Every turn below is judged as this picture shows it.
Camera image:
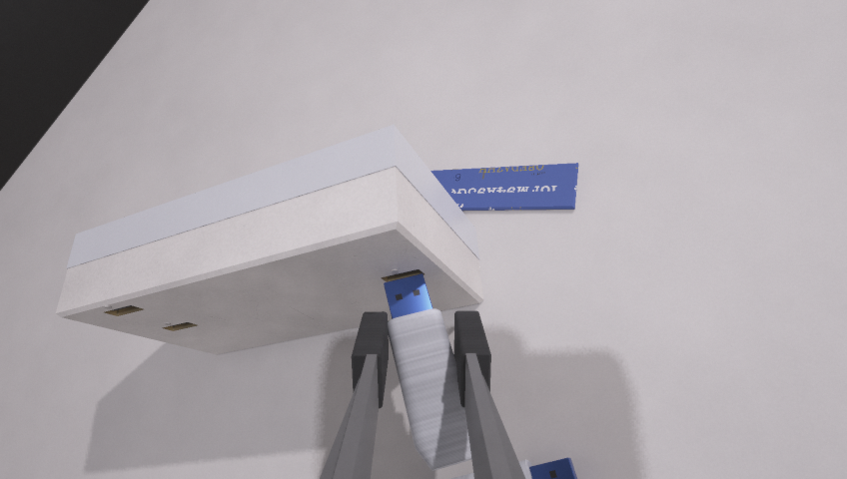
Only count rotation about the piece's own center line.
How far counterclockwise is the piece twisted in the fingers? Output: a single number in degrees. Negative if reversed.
1
